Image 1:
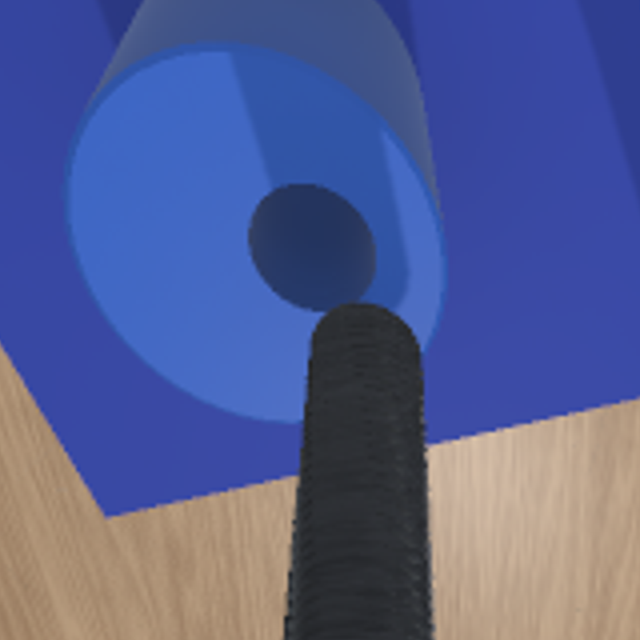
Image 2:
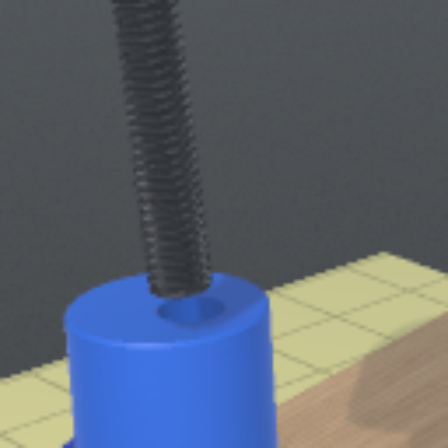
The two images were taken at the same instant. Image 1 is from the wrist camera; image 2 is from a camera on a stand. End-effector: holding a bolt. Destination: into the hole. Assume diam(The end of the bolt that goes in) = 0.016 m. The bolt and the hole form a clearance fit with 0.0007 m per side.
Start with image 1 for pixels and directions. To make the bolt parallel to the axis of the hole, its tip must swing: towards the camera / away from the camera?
Away
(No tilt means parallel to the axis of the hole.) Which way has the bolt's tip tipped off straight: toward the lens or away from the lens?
Toward the lens, by 3.0°.
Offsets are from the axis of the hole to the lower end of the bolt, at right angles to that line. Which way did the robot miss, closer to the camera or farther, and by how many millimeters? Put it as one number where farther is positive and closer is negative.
+9.4 mm
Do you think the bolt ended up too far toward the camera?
No
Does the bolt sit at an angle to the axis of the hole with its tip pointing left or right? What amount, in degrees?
Right, 1.2°
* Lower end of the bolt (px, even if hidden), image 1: (367, 353)
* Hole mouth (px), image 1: (313, 250)
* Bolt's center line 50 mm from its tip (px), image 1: (362, 558)
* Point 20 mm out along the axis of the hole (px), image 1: (310, 306)
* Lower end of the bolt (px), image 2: (180, 287)
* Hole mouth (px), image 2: (191, 309)
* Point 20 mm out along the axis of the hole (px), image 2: (186, 233)
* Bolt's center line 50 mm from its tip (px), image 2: (156, 90)
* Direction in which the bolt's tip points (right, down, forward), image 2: [0.08, 0.94, 0.32]
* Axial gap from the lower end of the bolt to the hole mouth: 10.4 mm
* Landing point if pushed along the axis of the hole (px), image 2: (183, 327)
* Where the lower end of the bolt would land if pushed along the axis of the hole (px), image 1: (366, 324)
